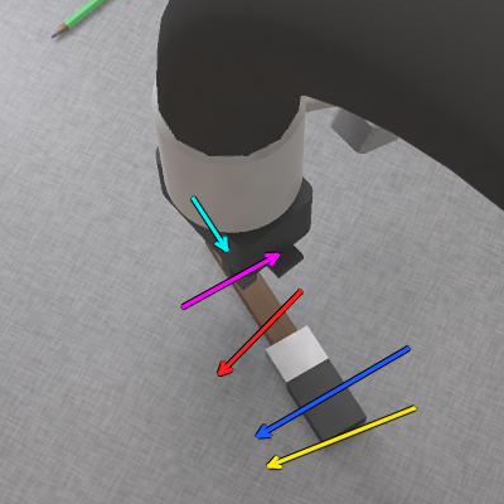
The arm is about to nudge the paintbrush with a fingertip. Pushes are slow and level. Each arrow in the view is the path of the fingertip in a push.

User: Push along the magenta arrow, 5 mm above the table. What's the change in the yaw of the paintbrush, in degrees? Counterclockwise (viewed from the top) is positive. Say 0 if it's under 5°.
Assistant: -27
